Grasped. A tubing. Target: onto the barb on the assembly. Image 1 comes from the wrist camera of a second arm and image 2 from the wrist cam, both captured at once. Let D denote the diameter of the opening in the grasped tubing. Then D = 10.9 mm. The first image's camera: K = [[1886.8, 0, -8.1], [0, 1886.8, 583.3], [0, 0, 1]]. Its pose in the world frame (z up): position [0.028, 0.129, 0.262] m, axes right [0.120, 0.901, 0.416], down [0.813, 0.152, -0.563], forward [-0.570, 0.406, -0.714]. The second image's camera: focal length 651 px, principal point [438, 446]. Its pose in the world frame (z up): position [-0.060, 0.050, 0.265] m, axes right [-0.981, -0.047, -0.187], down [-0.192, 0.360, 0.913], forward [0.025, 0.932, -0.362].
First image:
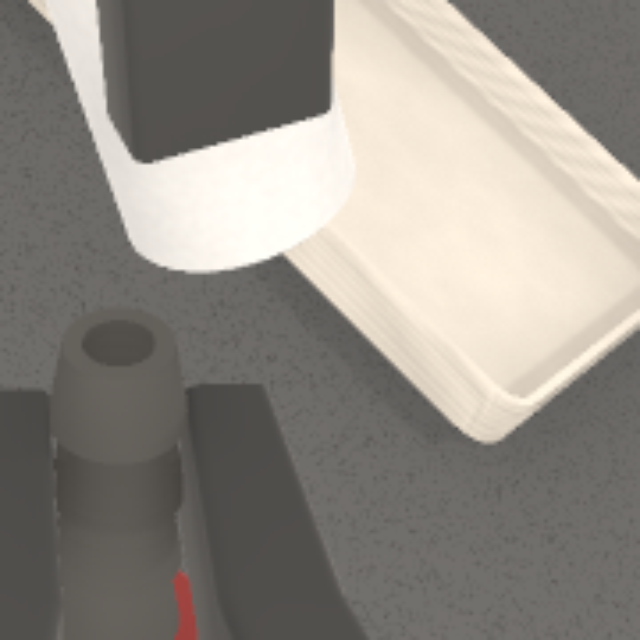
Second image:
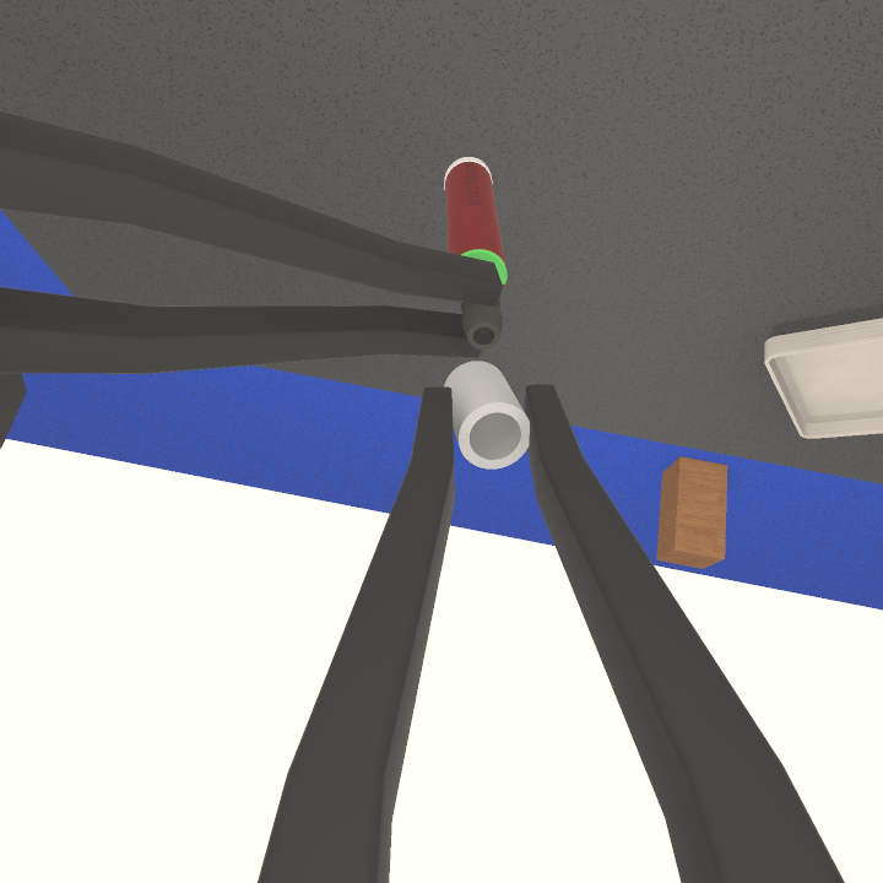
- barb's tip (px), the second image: [483, 336]
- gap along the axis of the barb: 12 mm
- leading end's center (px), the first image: [240, 201]
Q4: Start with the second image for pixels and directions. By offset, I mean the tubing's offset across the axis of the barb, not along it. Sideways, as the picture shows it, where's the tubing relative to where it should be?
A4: Too far left
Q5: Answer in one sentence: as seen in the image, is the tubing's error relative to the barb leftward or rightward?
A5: Its error is leftward.
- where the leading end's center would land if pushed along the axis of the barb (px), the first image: [230, 345]
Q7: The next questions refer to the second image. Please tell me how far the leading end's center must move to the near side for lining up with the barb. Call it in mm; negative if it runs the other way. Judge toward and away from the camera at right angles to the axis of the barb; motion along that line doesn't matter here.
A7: 7
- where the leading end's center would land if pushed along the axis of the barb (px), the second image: [472, 361]
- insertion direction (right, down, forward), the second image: [-0.01, -0.69, 0.73]
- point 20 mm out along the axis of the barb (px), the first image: [121, 95]
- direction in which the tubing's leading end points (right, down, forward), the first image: [0.33, 0.68, 0.65]
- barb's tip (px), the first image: [118, 343]
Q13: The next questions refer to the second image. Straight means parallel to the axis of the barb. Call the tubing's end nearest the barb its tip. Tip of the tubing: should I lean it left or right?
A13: Right.
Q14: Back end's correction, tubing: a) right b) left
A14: b
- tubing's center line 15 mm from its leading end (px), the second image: [486, 416]
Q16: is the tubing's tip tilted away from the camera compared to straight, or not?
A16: yes
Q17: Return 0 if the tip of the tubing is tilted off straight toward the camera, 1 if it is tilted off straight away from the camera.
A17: 1
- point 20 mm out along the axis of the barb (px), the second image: [488, 386]
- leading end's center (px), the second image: [474, 390]
